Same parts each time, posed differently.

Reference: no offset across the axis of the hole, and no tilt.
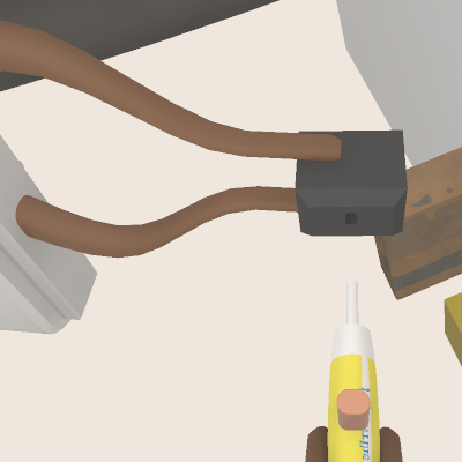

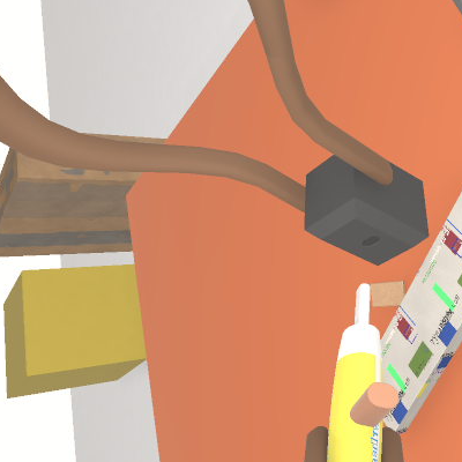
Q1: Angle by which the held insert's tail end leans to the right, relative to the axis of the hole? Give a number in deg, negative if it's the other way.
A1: -5
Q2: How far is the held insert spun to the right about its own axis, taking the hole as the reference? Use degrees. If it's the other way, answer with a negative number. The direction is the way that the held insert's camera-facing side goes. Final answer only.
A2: -26
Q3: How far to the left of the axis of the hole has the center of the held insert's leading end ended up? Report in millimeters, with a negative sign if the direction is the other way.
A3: 1.7
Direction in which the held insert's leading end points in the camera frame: [0.10, -0.73, 0.68]
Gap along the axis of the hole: 12.9 mm

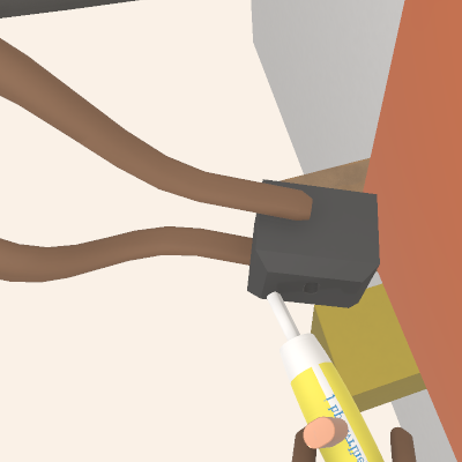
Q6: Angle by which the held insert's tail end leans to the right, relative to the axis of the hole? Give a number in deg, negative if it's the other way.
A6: 29
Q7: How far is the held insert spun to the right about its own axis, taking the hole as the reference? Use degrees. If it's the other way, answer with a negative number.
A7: -29
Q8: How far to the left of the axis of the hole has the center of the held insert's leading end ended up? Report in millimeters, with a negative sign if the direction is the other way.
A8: 6.1
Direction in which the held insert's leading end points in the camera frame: [-0.46, -0.76, 0.47]
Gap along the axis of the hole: 1.1 mm

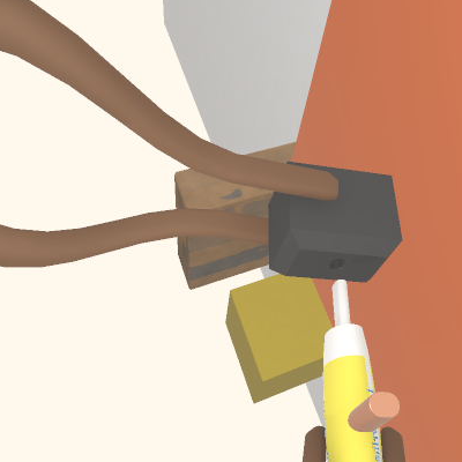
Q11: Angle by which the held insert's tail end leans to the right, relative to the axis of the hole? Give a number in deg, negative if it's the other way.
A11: 0
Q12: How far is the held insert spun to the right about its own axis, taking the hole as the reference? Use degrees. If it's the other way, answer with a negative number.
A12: 0
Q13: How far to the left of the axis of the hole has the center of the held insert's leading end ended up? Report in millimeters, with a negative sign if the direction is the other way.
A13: 0.0
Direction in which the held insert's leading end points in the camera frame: [-0.06, -0.80, 0.60]
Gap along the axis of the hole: 3.7 mm

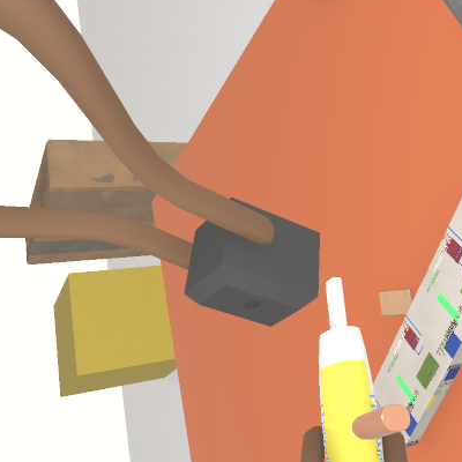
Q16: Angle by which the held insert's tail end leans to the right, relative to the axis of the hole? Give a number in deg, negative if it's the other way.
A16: 8
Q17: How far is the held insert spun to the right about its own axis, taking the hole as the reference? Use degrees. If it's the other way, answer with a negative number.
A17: -11
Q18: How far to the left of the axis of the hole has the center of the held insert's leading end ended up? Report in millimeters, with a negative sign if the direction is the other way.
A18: -13.6
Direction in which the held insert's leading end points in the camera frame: [-0.10, -0.86, 0.50]
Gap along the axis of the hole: 0.4 mm

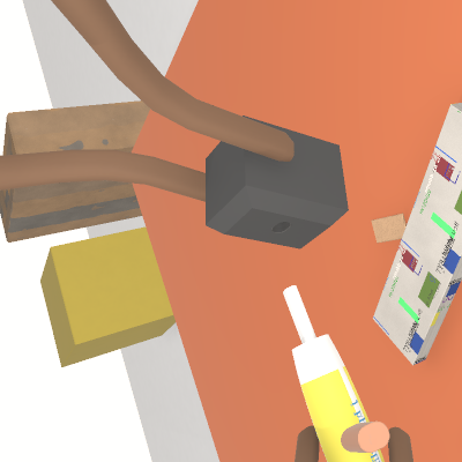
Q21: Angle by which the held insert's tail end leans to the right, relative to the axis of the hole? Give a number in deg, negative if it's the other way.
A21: 17
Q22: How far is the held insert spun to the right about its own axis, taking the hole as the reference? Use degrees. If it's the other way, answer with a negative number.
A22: -23
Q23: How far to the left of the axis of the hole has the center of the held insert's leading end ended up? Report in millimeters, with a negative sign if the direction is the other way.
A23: -0.5
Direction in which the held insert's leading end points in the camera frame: [-0.38, -0.87, 0.31]
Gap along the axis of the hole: 11.3 mm
